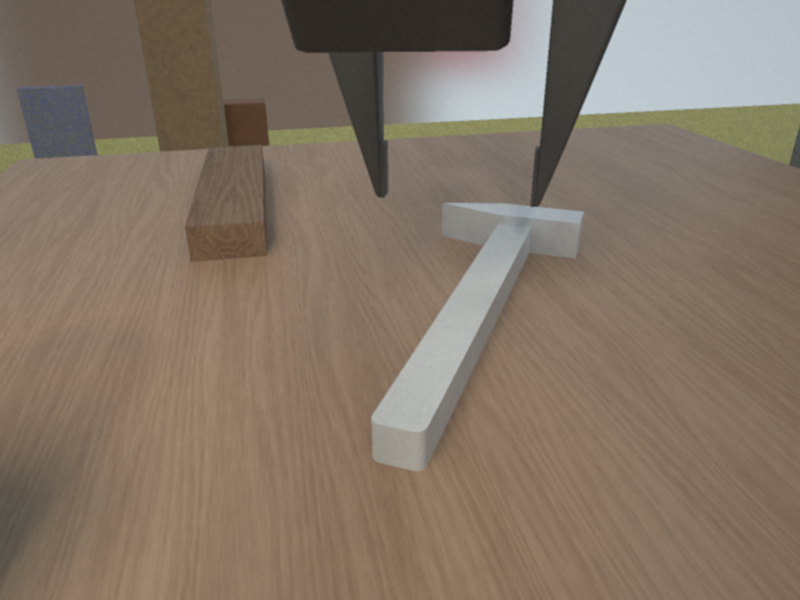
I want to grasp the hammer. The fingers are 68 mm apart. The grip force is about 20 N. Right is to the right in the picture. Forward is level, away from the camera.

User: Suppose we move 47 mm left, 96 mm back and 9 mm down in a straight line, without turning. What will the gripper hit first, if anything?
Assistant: Nothing
